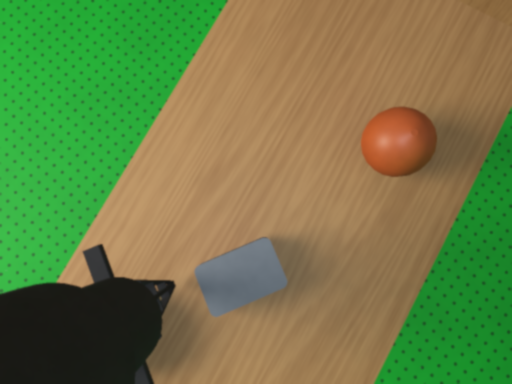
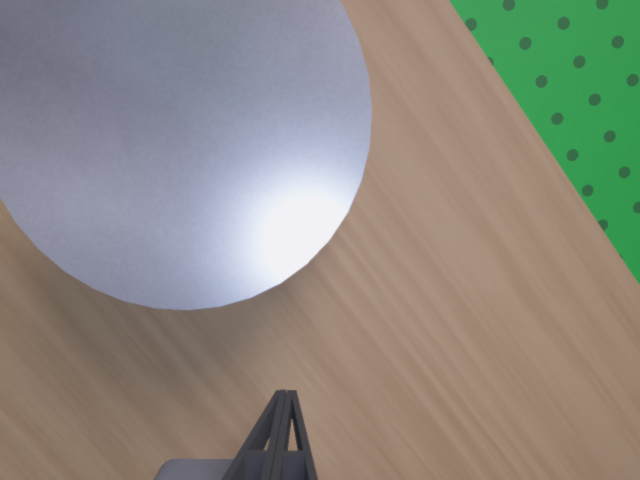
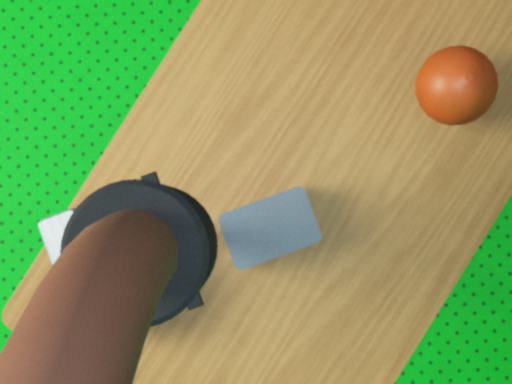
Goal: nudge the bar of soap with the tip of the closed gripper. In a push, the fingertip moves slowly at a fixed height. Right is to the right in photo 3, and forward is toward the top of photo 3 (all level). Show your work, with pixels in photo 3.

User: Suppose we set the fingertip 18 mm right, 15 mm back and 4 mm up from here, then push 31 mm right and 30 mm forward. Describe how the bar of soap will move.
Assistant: Center of mass: (269, 227)
Path: (210, 251) to (244, 216)
Looking along the push, its line passes 22 mm left of the center of mass.
Pushing on the left turns it clockwise.
Answer: It slides, and turns clockwise by about 15° (seen from above).
